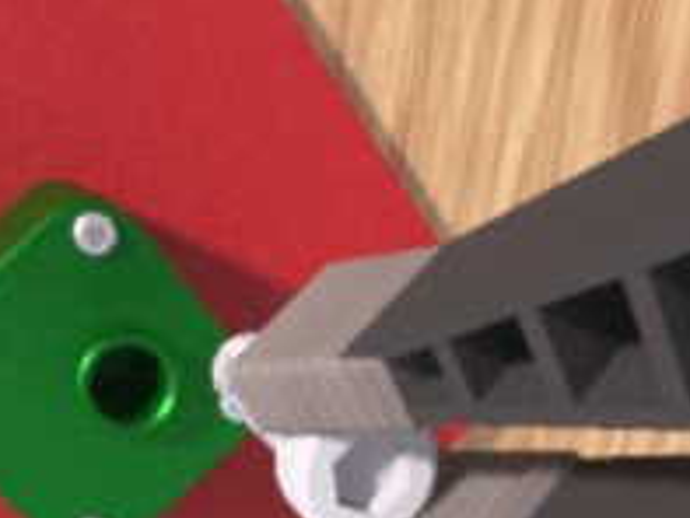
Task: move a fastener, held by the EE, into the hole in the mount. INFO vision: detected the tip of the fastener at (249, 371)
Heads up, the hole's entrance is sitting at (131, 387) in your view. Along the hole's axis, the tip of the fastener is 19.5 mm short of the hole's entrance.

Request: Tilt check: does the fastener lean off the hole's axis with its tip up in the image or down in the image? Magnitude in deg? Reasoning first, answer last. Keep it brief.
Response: Tip at (249, 371)
30 mm back along its center line: (328, 439)
If it were straight, that would be at (330, 437)
The difference has a component of 1.6 px down in the image
At about 9.03 px/mm, that's 1.6 / 9.03 = 0.2 mm
Its back end leans asin(0.2 / 30) = 0° that way
Final answer: 0°

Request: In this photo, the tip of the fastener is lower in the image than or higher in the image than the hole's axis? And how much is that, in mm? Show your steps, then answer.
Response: Tip at (249, 371), hole at (131, 387)
Gap along the axis ≈ 19.5 mm
Pushed straight in, it lands at (209, 339)
Its miss has a component of 41.0 px up in the image
Scale that way ≈ 7.05 px/mm
Offset = 41.0 / 7.05 = 5.8 mm
Final answer: Higher, 5.8 mm

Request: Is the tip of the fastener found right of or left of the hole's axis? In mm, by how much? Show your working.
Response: Tip at (249, 371), hole at (131, 387)
Gap along the axis ≈ 19.5 mm
Pushed straight in, it lands at (209, 339)
Its miss has a component of 81.3 px right
Scale that way ≈ 6.91 px/mm
Offset = 81.3 / 6.91 = 11.8 mm
Final answer: Right, 11.8 mm

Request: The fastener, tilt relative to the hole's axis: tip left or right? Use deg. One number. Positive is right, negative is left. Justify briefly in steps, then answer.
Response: Tip at (249, 371)
30 mm back along its center line: (328, 439)
If it were straight, that would be at (330, 437)
The difference has a component of 1.9 px left
At about 8.76 px/mm, that's 1.9 / 8.76 = 0.2 mm
Its back end leans asin(0.2 / 30) = 0° that way
Final answer: 0
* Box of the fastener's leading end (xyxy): [213, 333, 284, 408]
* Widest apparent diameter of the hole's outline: 79 px
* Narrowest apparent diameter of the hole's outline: 78 px
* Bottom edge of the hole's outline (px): (134, 426)
